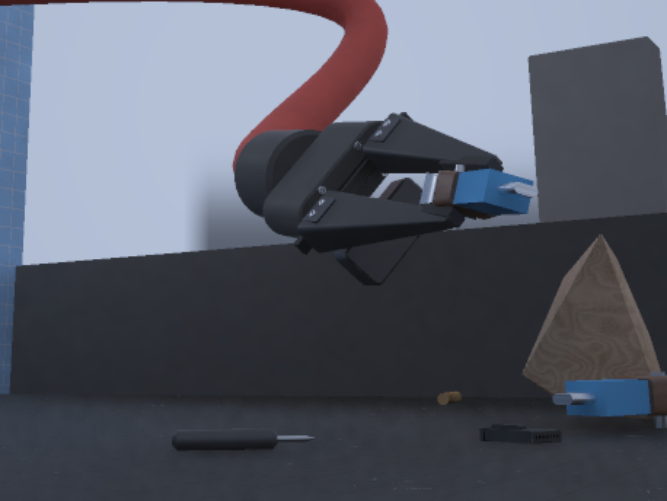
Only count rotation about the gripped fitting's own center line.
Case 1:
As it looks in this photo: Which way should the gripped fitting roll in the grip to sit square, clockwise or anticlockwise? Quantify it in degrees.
Clockwise, 27°
